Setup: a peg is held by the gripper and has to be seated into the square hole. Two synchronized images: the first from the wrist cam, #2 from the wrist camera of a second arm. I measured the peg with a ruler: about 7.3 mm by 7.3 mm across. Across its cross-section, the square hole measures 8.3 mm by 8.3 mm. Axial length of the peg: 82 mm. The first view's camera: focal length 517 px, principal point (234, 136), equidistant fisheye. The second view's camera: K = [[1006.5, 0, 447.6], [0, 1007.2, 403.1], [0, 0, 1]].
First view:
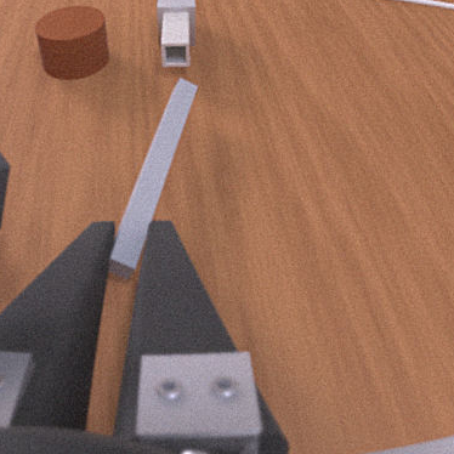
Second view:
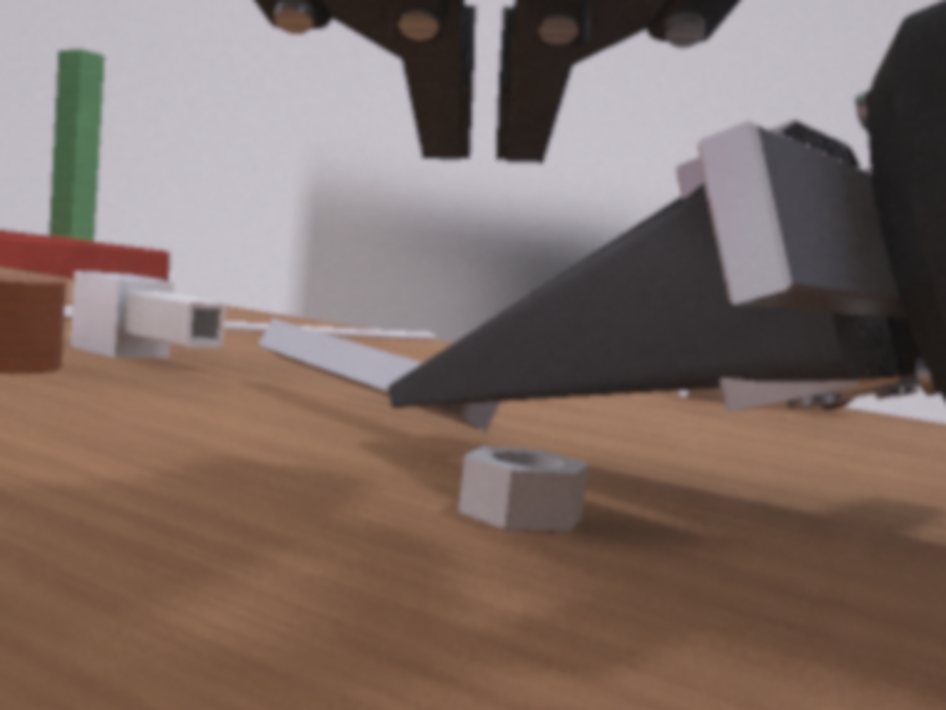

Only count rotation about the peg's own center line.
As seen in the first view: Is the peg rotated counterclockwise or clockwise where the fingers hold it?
clockwise
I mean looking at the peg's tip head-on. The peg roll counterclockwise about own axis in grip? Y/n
yes
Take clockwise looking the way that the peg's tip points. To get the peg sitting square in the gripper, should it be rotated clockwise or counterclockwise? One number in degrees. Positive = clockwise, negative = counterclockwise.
-25
